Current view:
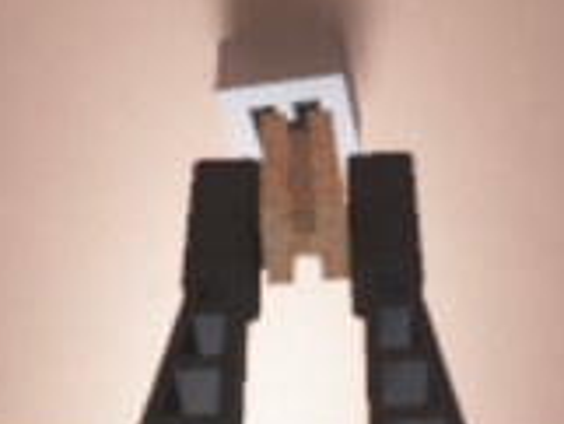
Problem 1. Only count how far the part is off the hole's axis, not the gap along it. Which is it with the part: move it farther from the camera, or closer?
Move it farther from the camera, 4.5 mm.
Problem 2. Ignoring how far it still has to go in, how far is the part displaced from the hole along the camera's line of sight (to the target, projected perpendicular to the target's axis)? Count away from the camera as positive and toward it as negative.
-4.5 mm
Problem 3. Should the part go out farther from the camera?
Yes
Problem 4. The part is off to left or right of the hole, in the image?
Right
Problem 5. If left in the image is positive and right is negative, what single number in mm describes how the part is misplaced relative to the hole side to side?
-1.5 mm
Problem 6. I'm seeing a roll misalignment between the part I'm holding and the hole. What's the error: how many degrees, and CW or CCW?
8° CW
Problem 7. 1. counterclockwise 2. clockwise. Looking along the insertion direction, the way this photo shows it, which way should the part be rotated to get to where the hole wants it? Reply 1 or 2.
1
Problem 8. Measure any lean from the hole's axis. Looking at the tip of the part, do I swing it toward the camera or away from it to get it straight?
Toward
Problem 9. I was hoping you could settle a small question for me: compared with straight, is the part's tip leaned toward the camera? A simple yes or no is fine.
No
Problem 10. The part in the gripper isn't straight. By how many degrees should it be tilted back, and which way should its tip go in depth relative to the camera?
23°, tip toward the camera
